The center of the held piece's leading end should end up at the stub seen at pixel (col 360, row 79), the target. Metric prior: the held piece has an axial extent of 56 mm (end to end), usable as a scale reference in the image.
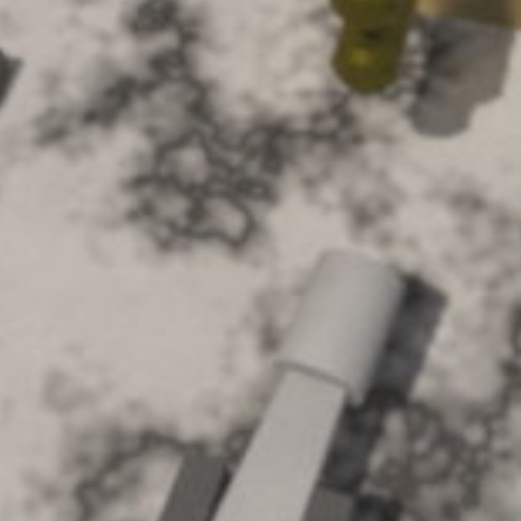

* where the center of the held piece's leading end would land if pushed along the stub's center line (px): (396, 148)
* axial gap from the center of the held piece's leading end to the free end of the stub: 0.0294 m

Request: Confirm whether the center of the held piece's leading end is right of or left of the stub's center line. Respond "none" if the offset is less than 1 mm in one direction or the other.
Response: right

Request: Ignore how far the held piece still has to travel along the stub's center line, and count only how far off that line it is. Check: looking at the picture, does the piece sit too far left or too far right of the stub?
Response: Too far right
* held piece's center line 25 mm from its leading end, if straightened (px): (330, 388)
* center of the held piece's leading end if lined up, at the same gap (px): (322, 205)

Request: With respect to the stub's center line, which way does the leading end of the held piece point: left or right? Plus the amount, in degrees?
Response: 6 degrees right

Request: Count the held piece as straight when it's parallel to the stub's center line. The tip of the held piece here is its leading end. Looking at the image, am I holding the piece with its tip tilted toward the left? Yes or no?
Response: No
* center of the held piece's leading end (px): (362, 271)
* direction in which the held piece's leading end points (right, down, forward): [0.36, -0.81, 0.46]
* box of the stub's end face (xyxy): [337, 64, 384, 93]
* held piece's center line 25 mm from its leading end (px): (314, 388)

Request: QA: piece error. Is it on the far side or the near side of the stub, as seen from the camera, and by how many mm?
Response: Far side, 20.9 mm

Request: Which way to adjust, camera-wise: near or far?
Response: Near.

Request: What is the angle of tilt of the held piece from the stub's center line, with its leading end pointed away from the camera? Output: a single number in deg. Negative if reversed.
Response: -7

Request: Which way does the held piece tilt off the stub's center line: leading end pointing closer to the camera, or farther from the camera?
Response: closer
